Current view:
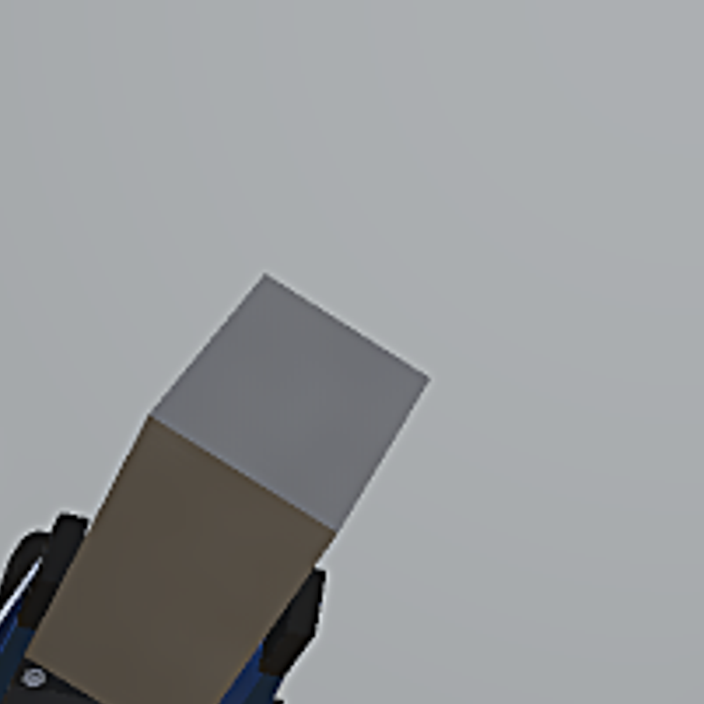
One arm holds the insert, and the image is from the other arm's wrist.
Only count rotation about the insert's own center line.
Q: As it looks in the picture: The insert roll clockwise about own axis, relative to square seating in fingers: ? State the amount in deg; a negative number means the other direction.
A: 20
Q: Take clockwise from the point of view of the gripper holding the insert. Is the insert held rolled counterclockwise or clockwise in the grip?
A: Counterclockwise
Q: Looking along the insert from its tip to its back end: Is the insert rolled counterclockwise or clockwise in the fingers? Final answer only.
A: Clockwise
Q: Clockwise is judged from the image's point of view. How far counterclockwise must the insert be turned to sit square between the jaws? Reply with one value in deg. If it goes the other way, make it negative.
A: 20
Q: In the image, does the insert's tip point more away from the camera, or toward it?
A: Toward
